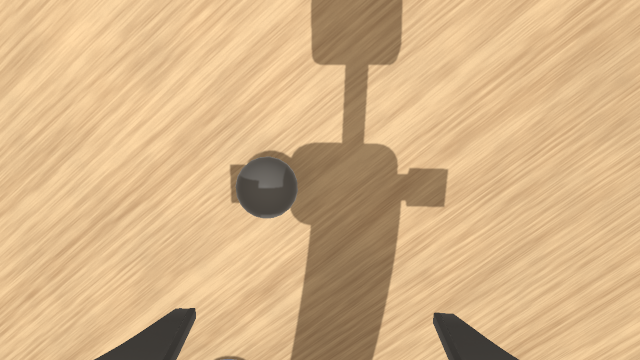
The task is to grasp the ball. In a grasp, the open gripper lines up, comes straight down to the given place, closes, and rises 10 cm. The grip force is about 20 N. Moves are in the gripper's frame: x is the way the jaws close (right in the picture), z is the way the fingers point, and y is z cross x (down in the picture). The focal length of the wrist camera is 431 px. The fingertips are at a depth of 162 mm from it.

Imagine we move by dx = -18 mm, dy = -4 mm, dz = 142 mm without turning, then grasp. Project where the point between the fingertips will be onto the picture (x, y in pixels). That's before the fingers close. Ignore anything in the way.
(291, 190)

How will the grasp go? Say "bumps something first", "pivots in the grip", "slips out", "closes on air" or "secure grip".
secure grip
